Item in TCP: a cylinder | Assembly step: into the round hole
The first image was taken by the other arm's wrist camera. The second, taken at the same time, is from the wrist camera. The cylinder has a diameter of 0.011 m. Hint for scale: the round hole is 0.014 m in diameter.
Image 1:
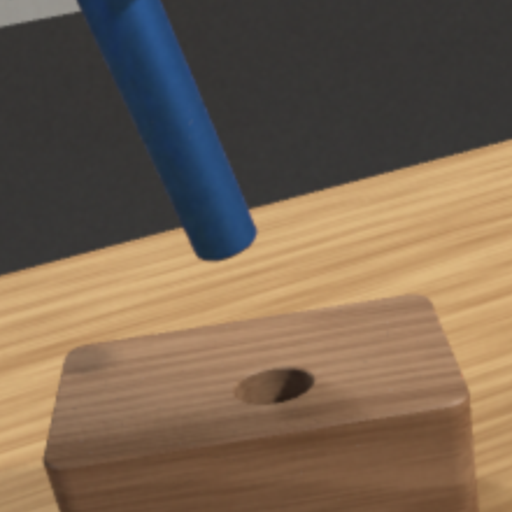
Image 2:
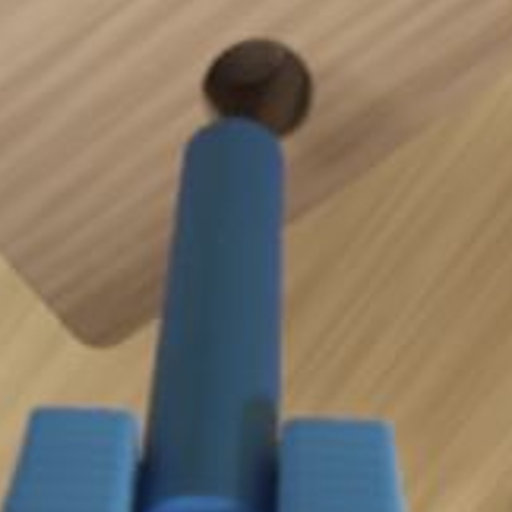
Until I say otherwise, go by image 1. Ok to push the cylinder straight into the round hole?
Not yet. Tilt the cylinder's tail end 12° to the right and 5° away from the viewer, pivoting on its leading end. Move the cylinder 3 mm to the right and 4 mm toward the viewer. Then slide it straight in.

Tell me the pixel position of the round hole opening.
[273, 384]

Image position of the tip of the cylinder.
[227, 245]

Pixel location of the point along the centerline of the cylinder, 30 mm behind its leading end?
[148, 67]

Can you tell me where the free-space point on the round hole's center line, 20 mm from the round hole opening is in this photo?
[252, 276]

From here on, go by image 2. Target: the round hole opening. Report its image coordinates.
[256, 93]

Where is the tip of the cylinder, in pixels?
[233, 158]

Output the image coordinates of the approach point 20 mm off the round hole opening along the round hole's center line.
[272, 149]

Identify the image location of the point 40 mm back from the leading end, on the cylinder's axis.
[212, 424]

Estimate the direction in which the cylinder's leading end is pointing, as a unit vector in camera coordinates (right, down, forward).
[0.04, -0.46, 0.89]

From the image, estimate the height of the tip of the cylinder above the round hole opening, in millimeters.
24 mm

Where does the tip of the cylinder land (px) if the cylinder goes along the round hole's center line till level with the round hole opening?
[220, 87]

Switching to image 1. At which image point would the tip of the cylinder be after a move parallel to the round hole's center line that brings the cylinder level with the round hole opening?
[254, 379]
